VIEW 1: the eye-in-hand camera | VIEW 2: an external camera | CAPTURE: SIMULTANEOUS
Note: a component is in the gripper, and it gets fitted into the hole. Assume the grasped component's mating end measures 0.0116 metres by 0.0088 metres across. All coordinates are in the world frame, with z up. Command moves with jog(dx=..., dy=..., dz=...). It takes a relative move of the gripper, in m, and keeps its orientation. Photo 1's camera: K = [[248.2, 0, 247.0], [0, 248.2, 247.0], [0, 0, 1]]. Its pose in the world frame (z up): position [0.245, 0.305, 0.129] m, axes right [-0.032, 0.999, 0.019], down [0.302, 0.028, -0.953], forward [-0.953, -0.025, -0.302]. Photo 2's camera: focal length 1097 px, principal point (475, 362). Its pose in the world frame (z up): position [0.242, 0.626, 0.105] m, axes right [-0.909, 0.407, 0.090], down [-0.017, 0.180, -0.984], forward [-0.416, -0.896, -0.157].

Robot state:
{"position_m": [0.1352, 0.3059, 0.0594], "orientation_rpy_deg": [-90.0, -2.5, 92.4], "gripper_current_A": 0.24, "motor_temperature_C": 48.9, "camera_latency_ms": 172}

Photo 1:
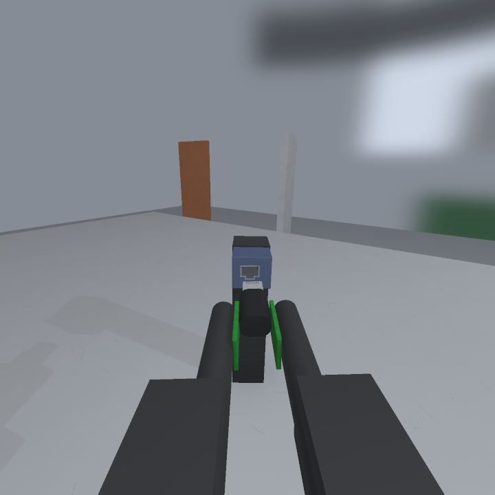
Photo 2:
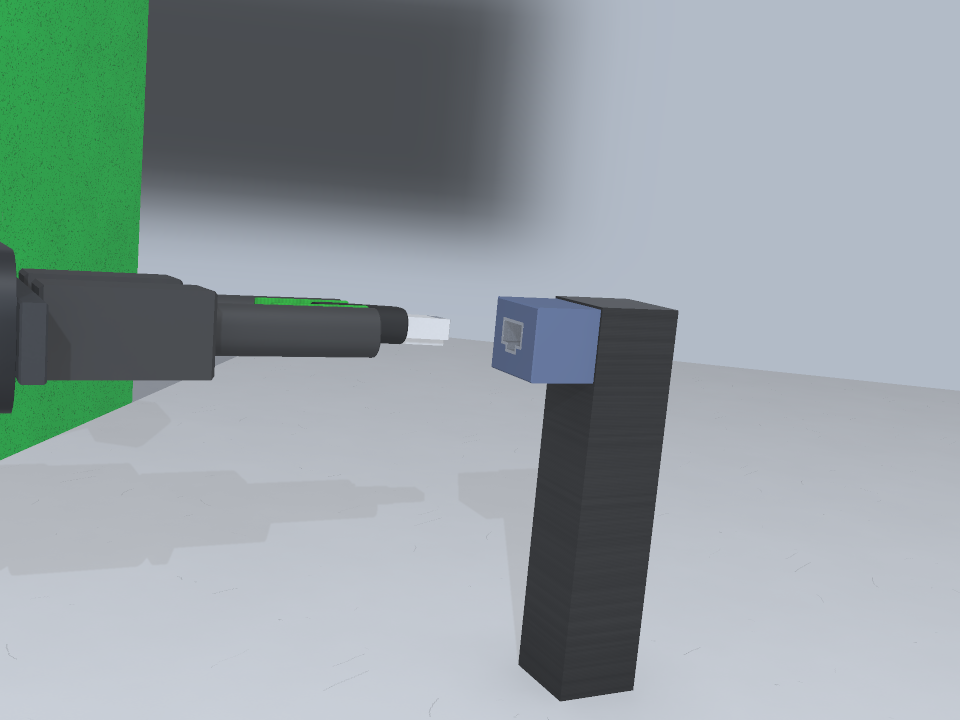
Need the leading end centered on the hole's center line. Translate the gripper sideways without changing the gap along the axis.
jog(dx=0.0000, dy=-0.0010, dz=-0.0013)

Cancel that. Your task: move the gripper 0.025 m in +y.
jog(dx=0.0000, dy=0.0250, dz=0.0000)
